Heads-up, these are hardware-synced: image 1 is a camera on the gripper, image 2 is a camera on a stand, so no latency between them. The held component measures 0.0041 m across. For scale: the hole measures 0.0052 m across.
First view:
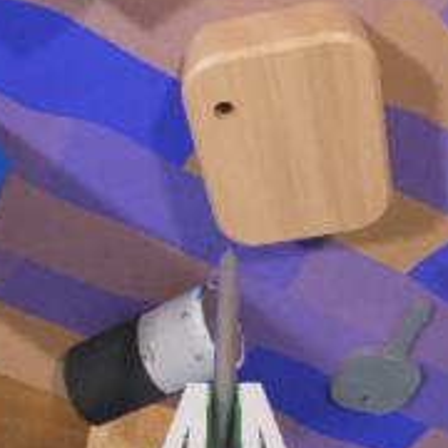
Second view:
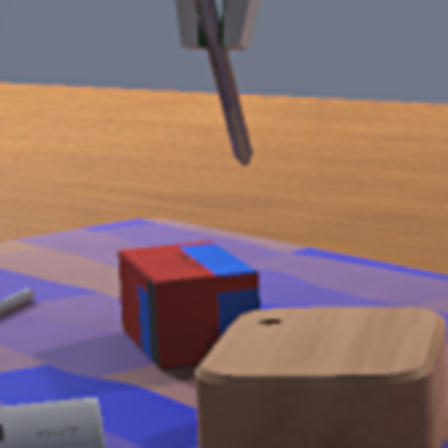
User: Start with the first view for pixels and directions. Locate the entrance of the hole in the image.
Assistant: (224, 111)

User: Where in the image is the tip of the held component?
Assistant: (229, 252)

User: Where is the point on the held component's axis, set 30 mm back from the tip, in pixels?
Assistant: (223, 414)

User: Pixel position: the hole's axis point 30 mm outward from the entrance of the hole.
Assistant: (224, 186)

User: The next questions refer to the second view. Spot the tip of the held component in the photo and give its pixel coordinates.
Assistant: (245, 163)

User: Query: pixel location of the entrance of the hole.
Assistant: (270, 321)

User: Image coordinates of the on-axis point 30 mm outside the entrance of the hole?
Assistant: (264, 182)

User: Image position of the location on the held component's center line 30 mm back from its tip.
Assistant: (212, 30)

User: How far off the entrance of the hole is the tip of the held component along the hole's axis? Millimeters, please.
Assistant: 36 mm

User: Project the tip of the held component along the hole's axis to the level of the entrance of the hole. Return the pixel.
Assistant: (254, 335)

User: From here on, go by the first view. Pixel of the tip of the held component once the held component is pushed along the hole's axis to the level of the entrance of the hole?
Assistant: (228, 153)

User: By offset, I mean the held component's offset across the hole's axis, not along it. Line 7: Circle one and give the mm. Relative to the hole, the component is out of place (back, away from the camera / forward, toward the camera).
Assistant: Back, away from the camera, 12 mm

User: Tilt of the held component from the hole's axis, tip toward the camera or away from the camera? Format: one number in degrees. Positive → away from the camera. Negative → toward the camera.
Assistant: -21

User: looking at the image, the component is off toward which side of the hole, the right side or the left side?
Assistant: the right side

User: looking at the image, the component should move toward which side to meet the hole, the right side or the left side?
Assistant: the left side

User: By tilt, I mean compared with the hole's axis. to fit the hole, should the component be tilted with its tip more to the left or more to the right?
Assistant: left

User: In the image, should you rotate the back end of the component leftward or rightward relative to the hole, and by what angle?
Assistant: Rightward, 2°

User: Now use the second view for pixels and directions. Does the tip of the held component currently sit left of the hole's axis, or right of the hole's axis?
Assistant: left

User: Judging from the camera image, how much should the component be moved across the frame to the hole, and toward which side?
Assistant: 4 mm toward the right
